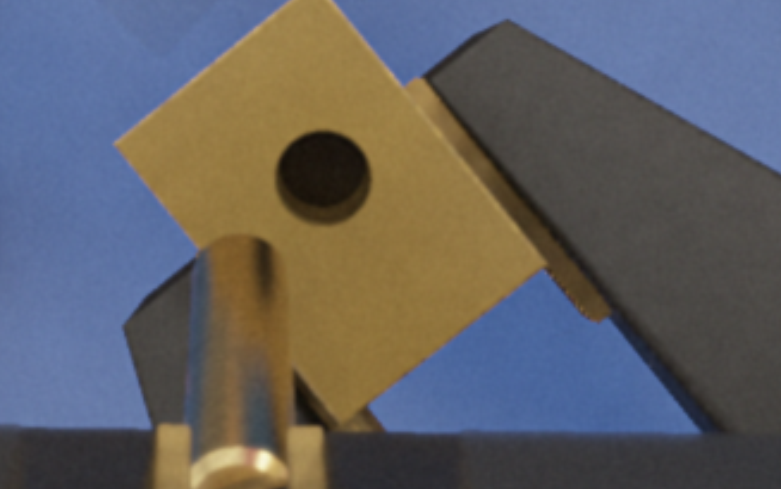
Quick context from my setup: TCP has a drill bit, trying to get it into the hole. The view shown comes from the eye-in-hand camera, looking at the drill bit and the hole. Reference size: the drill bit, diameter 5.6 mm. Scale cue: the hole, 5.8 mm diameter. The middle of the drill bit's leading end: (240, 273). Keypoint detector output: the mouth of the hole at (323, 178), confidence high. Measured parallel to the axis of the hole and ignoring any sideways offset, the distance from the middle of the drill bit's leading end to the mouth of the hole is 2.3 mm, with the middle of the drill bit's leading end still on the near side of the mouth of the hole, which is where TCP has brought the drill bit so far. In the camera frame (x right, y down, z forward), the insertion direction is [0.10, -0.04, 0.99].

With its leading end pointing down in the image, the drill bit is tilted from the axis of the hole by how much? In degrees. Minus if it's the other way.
-17
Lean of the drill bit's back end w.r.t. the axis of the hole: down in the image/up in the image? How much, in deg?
Down, 17°
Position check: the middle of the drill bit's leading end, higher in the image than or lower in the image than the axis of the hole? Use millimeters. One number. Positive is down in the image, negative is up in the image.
6
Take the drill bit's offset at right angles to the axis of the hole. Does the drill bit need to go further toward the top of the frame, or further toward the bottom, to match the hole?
Further toward the top
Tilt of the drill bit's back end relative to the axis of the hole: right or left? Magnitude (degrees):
Right, 2°
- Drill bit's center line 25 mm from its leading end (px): (239, 484)
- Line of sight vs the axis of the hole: 4°
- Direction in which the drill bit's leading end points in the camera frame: [0.07, -0.34, 0.94]
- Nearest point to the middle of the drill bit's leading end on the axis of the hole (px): (323, 180)
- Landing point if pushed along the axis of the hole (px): (241, 269)
